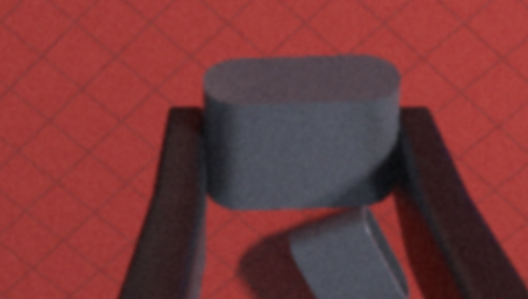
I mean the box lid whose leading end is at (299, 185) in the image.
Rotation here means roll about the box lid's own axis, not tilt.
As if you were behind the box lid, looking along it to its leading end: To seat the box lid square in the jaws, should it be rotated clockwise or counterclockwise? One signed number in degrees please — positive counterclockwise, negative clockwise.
-1
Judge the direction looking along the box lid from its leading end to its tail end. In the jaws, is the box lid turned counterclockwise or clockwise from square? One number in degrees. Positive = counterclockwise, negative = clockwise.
-1
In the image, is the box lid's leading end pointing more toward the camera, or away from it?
away
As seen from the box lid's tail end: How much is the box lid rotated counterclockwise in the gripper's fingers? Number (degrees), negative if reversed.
+1
